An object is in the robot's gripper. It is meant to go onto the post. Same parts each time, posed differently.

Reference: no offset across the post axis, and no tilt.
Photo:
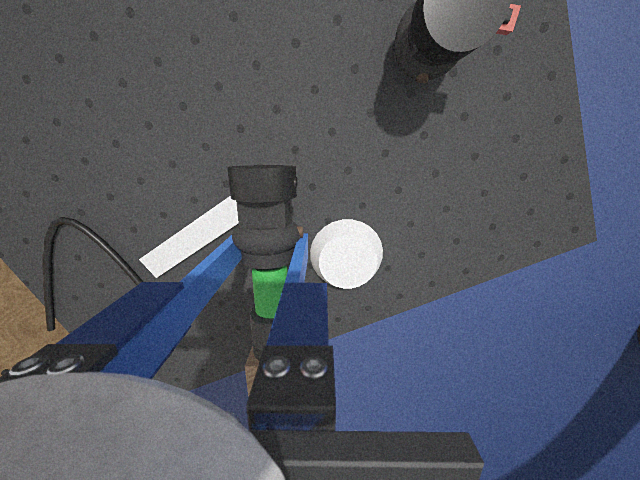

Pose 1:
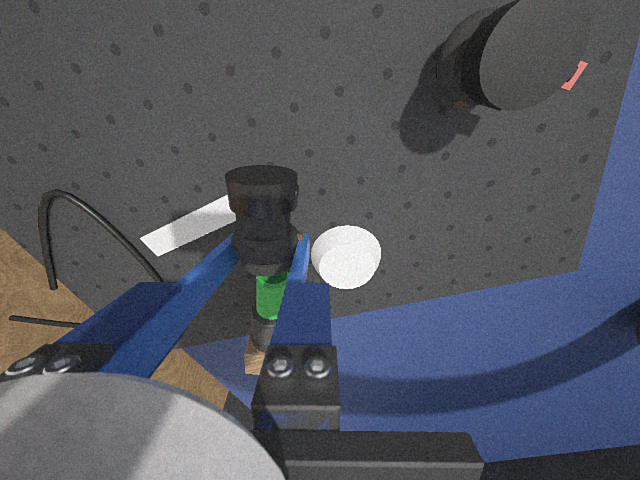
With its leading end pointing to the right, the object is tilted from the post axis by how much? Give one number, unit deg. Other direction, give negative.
+4

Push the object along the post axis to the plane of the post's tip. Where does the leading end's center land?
[267, 274]

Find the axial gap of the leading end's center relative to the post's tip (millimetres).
11.3

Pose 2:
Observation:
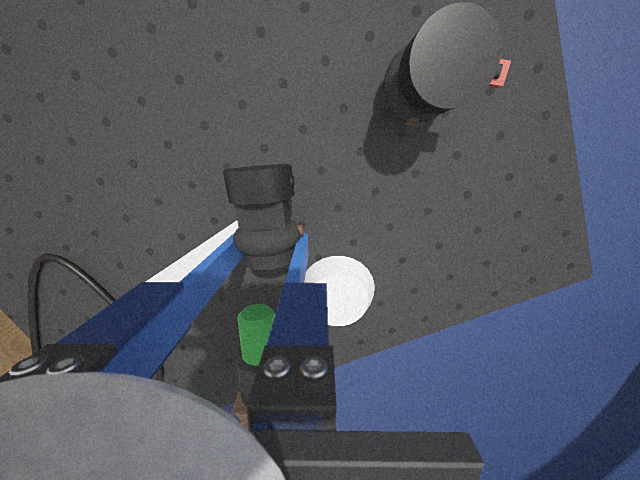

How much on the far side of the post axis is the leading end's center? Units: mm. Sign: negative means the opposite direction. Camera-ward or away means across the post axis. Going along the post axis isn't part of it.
+10.3

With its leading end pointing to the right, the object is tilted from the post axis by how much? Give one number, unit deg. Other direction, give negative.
+4

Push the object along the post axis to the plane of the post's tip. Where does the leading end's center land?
[274, 300]

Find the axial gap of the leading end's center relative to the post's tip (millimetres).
29.4

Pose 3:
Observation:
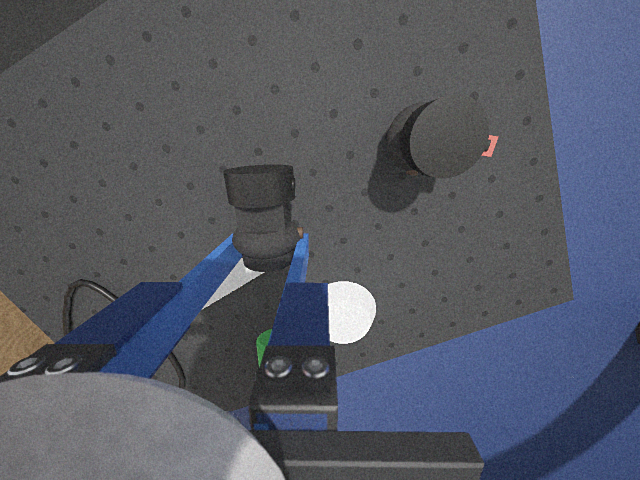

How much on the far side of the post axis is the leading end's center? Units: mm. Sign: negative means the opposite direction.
+2.3

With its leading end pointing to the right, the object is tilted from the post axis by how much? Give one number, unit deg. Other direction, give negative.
+2

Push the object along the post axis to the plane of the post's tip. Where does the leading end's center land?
[276, 334]

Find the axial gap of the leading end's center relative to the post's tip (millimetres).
58.0

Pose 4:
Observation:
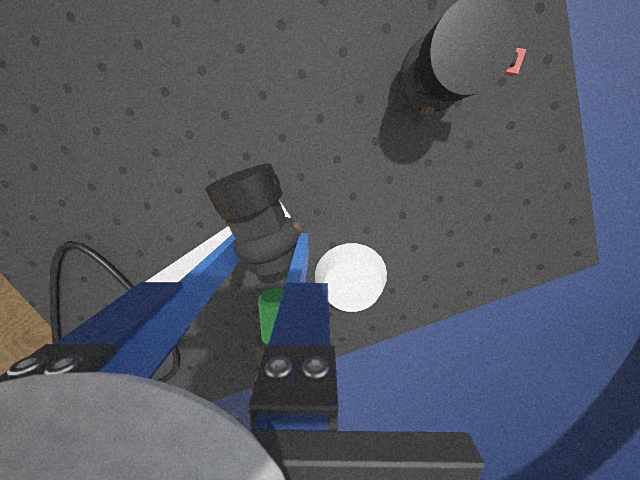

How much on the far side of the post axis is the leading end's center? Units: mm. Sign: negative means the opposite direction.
+4.9

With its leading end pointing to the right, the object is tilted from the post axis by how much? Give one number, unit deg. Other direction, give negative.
+19

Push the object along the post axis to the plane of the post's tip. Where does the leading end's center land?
[278, 290]

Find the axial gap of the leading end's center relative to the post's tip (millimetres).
21.7

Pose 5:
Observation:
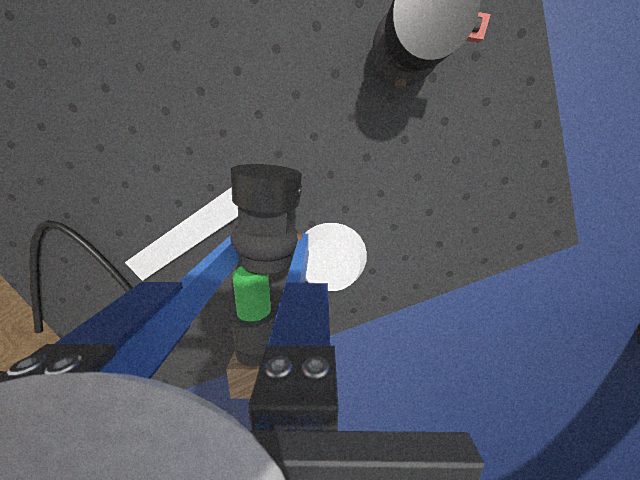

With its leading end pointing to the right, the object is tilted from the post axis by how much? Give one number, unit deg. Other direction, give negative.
-4

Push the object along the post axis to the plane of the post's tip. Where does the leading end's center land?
[266, 269]

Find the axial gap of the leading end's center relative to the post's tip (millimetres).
6.8

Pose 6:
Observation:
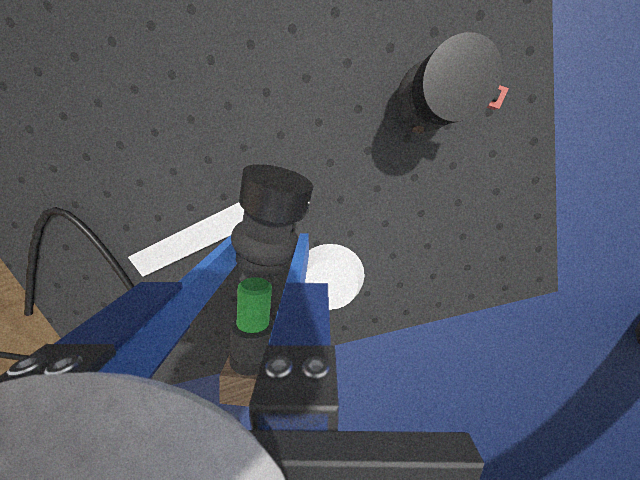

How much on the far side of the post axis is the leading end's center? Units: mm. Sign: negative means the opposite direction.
-3.4

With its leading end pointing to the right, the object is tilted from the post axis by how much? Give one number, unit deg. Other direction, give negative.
-6

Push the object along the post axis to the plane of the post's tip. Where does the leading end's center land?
[260, 286]

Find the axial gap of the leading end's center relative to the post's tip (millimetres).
18.6

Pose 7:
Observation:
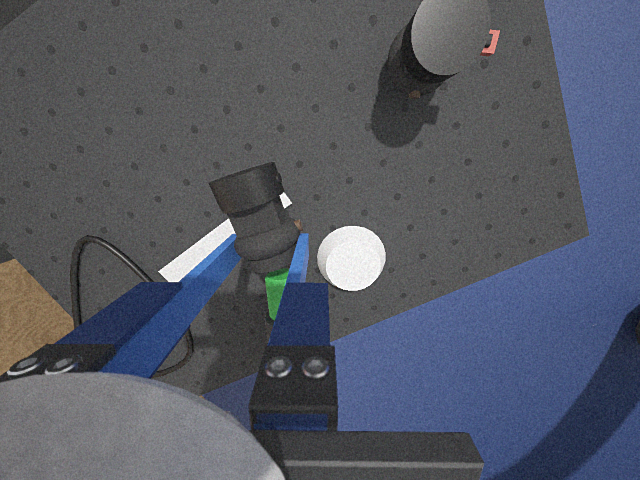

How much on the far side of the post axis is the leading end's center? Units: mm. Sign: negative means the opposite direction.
-10.3

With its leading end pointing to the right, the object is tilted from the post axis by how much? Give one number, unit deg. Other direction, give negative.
+14

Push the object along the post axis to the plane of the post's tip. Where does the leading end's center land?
[278, 281]

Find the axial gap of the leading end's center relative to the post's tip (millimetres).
15.3
